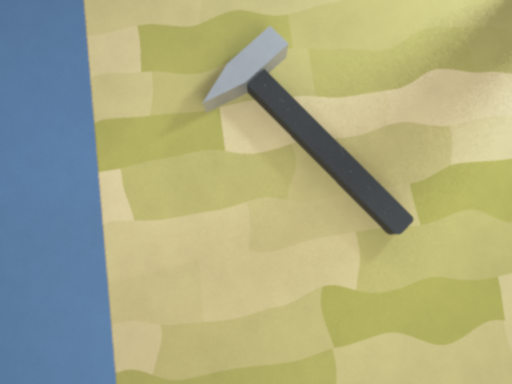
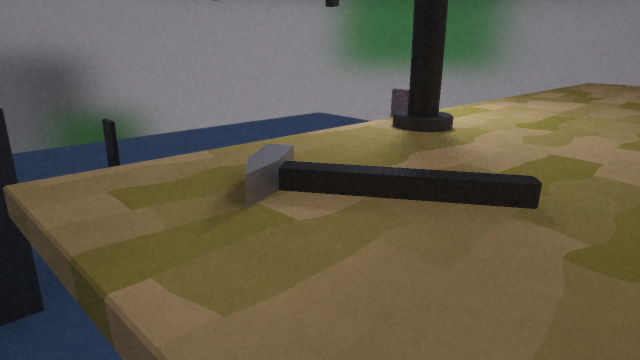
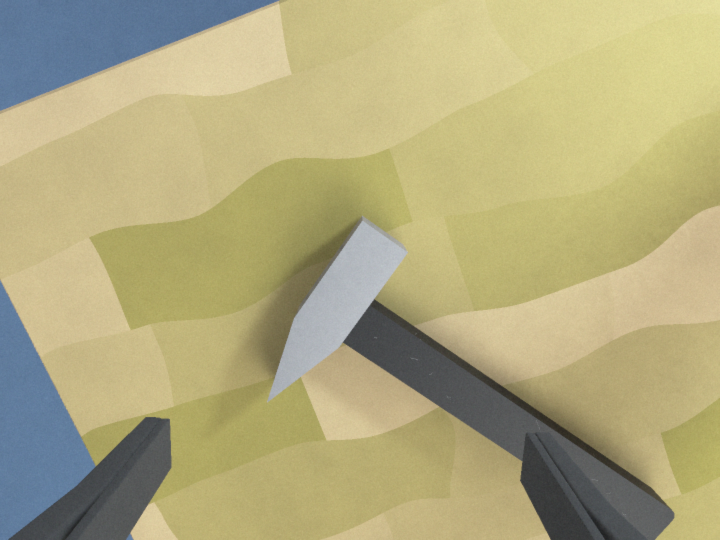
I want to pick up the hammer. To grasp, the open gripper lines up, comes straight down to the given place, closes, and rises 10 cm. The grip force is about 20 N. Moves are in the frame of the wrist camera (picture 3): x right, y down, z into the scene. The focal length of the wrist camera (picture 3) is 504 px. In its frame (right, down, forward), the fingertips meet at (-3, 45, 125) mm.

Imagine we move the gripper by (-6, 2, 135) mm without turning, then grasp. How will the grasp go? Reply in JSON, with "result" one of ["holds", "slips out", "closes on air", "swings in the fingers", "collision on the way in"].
{"result": "collision on the way in"}

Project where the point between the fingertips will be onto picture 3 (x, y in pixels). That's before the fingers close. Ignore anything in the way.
(342, 361)
